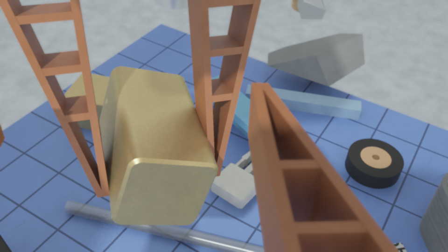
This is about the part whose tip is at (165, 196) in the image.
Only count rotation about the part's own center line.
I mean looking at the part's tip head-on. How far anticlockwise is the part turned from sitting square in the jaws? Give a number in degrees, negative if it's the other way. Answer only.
-18
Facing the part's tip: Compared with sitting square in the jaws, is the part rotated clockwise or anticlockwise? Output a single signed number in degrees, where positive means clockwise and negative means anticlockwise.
18
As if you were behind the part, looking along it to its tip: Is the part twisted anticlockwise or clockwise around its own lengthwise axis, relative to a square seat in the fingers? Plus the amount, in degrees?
anticlockwise, 18 deg
